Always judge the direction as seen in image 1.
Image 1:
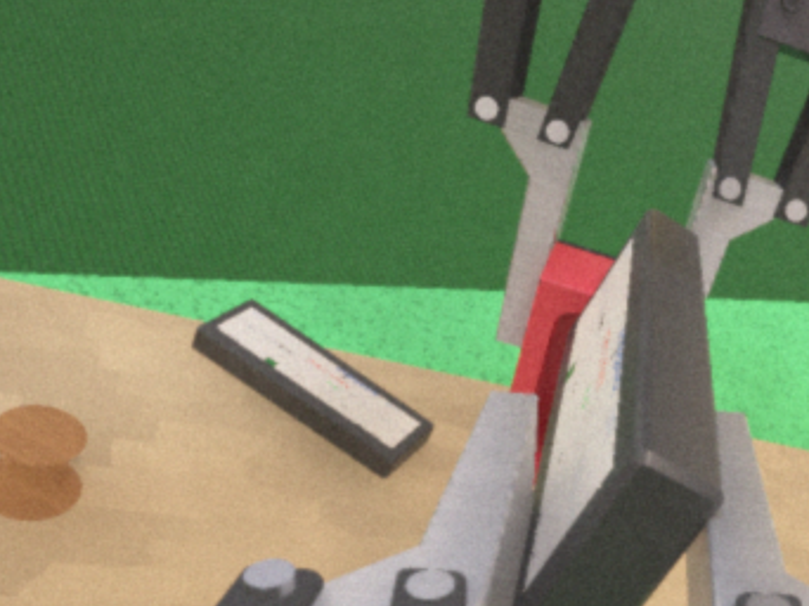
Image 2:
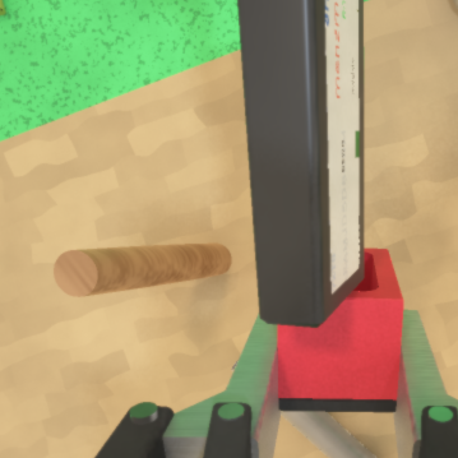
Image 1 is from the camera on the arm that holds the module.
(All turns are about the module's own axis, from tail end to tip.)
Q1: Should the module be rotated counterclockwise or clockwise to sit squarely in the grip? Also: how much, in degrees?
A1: Counterclockwise, 27°
